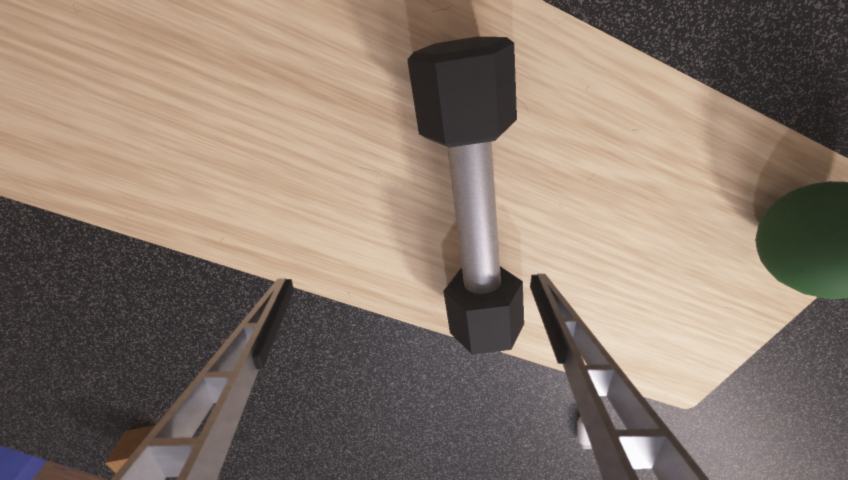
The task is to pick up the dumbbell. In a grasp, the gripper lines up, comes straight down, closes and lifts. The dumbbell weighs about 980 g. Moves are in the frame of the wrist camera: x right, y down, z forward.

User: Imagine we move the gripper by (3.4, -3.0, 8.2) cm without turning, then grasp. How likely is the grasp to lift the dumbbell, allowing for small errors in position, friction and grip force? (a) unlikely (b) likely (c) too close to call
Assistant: c

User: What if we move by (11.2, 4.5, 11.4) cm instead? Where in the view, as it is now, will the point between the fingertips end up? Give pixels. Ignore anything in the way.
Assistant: (585, 333)

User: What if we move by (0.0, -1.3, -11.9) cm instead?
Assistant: (384, 271)

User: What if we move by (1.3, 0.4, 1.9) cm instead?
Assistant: (442, 286)

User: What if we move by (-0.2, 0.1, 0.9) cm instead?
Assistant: (406, 281)

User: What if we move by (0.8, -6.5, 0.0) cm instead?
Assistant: (432, 118)

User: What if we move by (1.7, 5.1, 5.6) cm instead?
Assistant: (447, 369)

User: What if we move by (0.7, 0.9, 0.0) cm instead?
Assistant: (429, 304)
